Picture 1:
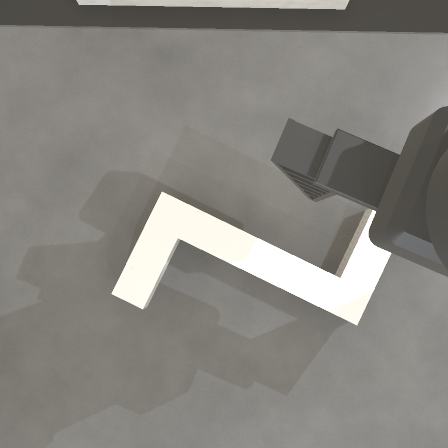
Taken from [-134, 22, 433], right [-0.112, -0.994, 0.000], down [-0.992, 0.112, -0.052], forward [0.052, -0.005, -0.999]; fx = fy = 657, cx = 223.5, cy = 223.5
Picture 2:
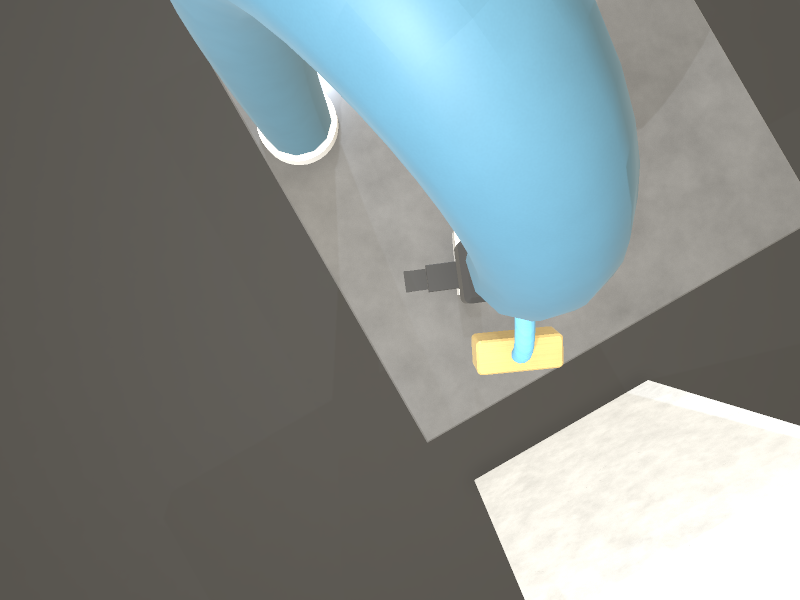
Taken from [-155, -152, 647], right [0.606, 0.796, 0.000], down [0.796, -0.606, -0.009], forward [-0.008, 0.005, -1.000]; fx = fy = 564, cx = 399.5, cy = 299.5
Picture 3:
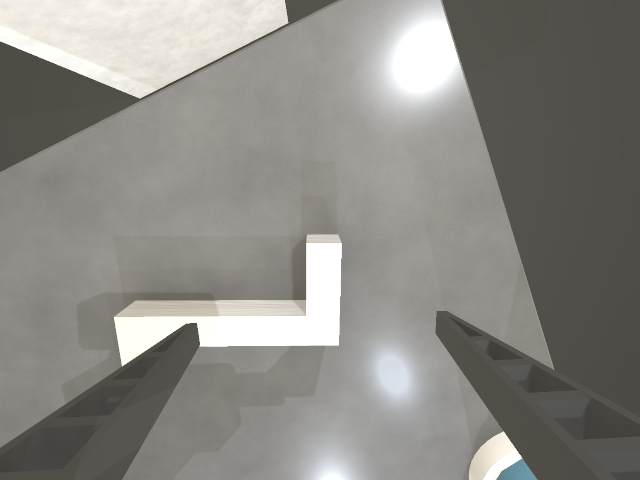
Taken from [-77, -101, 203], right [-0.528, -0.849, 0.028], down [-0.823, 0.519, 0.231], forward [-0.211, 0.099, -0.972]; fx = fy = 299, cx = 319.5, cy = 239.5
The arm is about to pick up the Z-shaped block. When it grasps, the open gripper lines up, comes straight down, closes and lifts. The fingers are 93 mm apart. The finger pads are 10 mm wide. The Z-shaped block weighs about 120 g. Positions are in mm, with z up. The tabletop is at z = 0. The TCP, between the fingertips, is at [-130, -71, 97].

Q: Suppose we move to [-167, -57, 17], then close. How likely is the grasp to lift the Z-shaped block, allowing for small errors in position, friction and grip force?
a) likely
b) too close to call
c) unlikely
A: c

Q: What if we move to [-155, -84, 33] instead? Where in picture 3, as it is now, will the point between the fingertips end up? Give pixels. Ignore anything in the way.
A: [355, 294]

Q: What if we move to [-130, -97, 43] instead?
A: [356, 254]
